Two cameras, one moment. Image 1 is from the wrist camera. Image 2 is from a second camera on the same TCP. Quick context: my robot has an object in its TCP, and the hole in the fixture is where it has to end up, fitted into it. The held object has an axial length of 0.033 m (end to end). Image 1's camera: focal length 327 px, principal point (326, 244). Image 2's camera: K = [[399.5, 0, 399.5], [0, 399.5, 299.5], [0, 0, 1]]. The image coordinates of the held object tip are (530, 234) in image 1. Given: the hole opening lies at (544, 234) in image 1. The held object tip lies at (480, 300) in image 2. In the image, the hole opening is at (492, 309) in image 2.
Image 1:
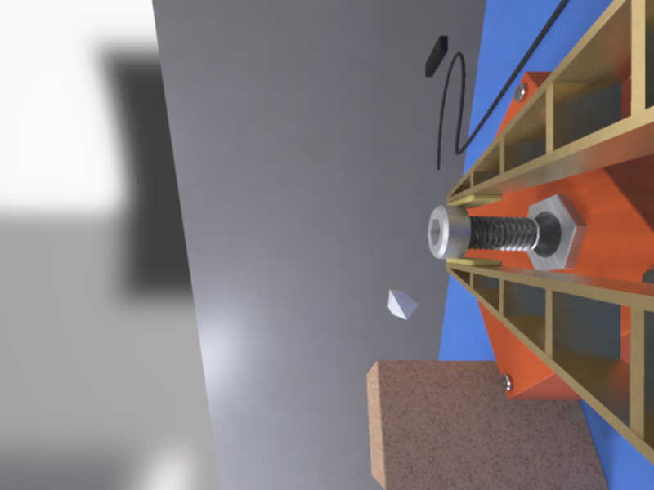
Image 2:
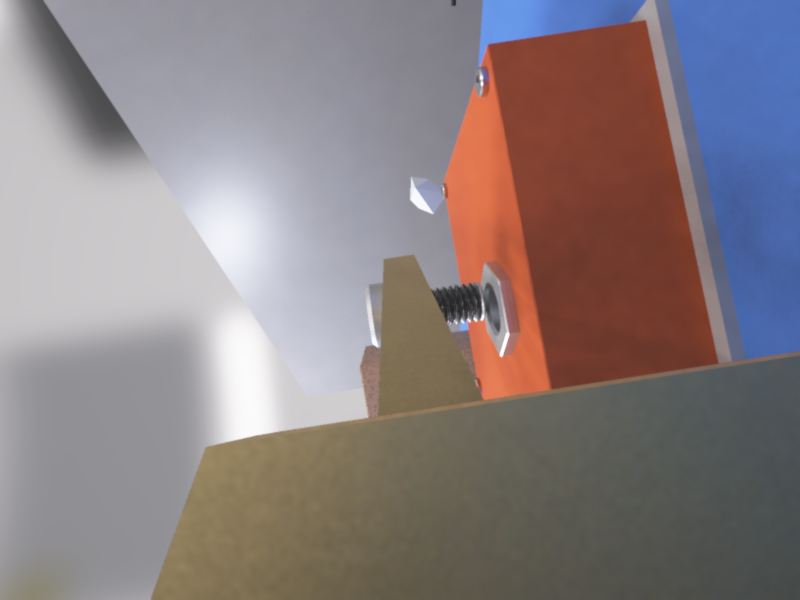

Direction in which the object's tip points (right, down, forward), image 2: [0.99, -0.14, 0.03]
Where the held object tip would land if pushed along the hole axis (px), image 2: (487, 299)
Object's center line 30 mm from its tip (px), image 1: (443, 232)
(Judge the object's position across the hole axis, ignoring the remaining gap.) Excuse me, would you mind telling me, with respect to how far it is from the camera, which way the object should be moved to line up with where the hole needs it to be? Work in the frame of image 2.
Nearer the camera
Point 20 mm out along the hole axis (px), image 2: (422, 320)
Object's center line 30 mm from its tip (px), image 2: (379, 315)
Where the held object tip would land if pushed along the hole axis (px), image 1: (535, 234)
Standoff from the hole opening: 2.0 mm
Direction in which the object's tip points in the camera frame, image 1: [1.00, 0.03, 0.00]
